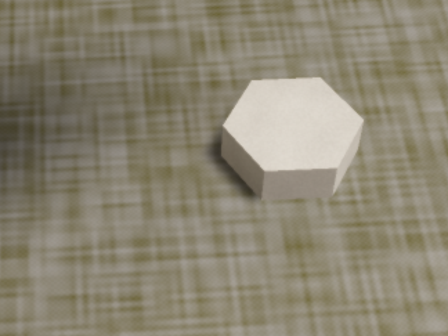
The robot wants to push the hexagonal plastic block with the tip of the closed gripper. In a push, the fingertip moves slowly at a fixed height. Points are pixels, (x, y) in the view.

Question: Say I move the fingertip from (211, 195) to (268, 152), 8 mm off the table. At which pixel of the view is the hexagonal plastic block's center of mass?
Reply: (291, 137)

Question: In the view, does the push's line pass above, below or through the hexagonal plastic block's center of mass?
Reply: Through it

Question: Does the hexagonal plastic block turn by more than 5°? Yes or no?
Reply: No
